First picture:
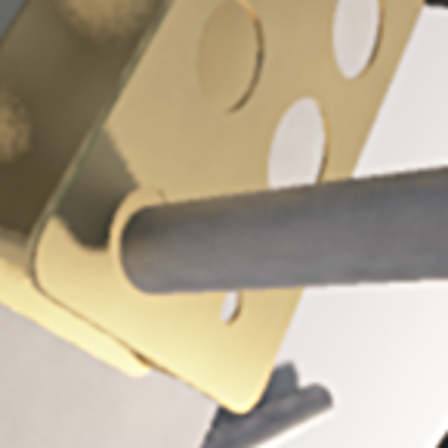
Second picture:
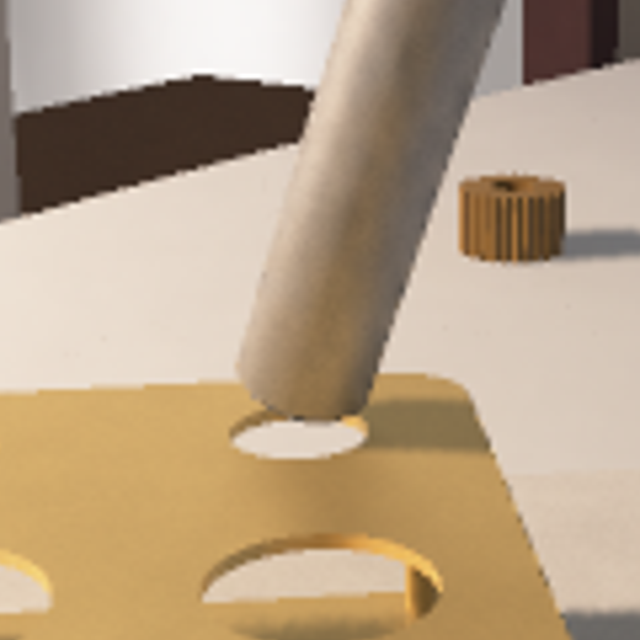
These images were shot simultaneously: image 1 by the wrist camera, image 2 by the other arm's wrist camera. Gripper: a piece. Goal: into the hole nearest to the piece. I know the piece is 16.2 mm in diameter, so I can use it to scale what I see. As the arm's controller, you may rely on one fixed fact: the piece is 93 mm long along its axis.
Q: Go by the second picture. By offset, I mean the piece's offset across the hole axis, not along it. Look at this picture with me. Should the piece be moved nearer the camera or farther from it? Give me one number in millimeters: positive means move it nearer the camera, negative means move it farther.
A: +3 mm
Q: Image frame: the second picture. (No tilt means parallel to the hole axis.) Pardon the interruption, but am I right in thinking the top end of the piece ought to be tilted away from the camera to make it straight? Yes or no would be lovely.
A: Yes
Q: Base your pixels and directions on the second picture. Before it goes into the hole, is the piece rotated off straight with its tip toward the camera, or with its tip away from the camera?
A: It's rotated with its tip away from the camera.
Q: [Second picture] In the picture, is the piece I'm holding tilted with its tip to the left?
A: Yes
